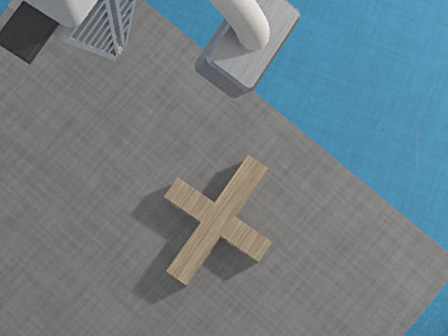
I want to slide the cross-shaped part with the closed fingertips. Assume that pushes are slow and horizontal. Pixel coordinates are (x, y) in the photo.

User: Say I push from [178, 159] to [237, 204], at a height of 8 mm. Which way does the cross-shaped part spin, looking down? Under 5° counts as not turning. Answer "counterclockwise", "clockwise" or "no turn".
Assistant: clockwise
